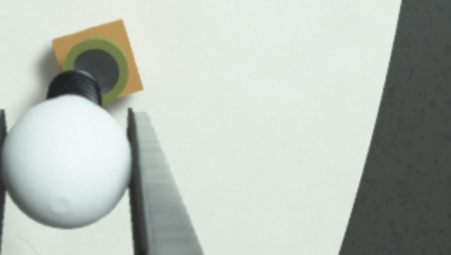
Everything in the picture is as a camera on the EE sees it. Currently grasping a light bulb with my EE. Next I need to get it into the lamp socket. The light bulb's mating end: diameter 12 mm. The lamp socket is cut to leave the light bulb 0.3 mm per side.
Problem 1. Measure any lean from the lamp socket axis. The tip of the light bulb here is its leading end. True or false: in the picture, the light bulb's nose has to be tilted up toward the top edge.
False

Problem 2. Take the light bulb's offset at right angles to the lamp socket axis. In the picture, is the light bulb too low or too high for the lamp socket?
It's too low in the picture.

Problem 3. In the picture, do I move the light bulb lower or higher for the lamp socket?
Move it higher in the picture.

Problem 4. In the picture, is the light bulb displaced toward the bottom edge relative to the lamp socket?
Yes

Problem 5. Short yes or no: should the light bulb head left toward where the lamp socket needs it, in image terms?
No
